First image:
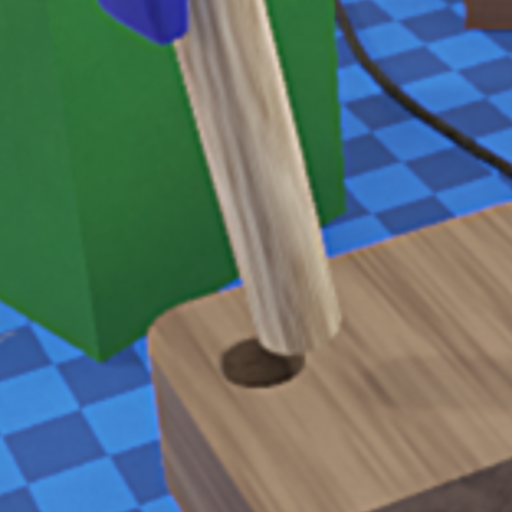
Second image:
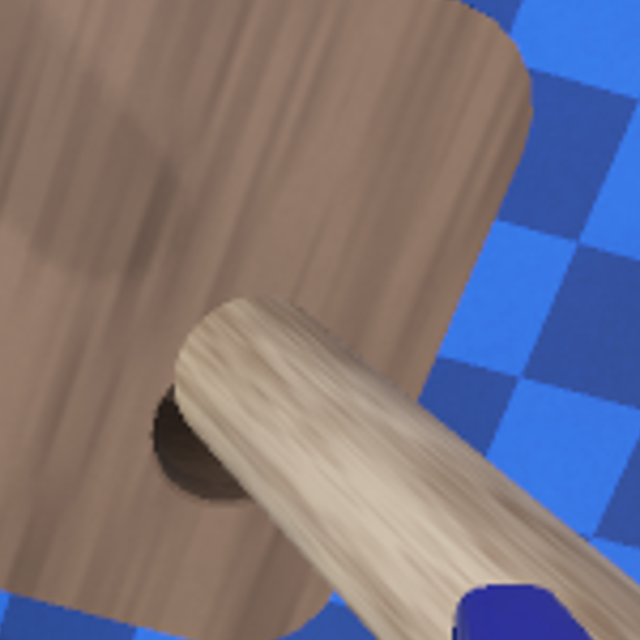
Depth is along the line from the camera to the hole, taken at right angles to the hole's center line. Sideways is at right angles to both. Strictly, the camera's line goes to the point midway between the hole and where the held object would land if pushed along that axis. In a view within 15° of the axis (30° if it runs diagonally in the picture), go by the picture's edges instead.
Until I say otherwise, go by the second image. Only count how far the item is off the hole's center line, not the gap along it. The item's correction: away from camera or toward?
Away from the camera.

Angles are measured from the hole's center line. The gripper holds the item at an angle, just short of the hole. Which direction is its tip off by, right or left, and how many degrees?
Left, 9 degrees

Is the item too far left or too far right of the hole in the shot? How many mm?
Right, 3 mm
